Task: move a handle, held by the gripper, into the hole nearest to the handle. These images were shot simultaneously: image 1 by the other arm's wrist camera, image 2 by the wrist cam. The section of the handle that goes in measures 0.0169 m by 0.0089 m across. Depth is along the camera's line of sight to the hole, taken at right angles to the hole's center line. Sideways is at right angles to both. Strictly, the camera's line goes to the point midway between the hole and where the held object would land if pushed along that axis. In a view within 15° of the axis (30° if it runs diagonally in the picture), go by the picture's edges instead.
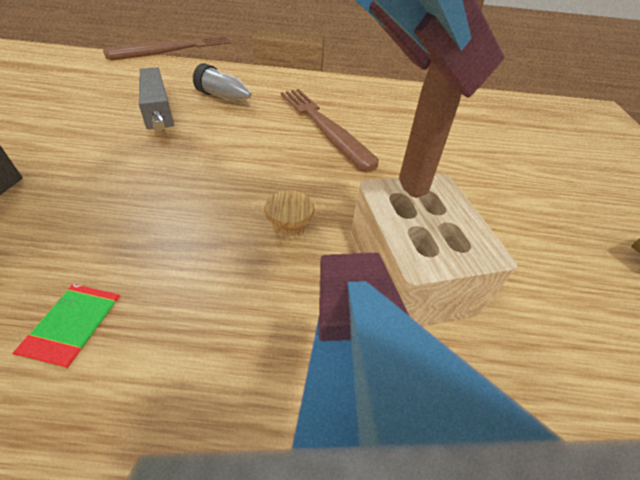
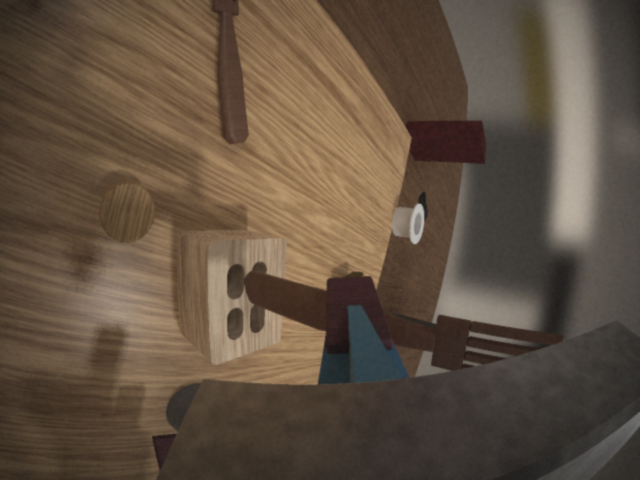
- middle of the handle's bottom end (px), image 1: (411, 191)
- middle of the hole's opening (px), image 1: (402, 205)
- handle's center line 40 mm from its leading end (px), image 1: (437, 105)
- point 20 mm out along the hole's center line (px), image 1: (414, 170)
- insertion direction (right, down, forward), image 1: [-0.07, 0.68, 0.73]
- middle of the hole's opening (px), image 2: (235, 282)
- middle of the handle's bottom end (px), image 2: (249, 285)
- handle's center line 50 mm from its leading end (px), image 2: (334, 314)
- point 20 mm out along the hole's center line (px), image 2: (261, 293)
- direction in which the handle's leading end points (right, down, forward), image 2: [-0.79, -0.09, 0.61]
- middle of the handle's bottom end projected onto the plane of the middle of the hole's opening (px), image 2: (239, 281)
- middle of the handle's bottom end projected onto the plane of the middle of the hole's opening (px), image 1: (407, 204)
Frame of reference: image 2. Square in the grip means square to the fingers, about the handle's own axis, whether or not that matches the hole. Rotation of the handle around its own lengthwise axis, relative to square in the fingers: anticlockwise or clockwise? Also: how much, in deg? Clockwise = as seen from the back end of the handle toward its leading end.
0.0°
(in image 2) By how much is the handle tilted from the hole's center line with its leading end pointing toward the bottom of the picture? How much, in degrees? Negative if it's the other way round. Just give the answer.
2.4
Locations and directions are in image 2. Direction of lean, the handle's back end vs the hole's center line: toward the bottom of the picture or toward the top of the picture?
up
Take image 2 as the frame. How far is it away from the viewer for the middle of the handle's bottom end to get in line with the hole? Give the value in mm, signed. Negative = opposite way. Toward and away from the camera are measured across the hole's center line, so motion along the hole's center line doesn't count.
-1.8
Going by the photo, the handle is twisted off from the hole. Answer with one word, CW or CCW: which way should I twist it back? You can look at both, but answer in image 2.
CW
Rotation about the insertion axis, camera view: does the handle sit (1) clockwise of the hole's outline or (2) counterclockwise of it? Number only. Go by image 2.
2
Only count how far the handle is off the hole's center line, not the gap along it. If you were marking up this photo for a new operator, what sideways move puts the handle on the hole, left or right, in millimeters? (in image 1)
Left, 1.7 mm
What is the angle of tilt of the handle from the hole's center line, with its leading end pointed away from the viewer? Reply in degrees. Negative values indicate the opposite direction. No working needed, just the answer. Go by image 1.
-2.3
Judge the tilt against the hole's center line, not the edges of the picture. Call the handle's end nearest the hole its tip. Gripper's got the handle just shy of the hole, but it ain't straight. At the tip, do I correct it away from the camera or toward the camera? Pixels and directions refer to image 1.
Away
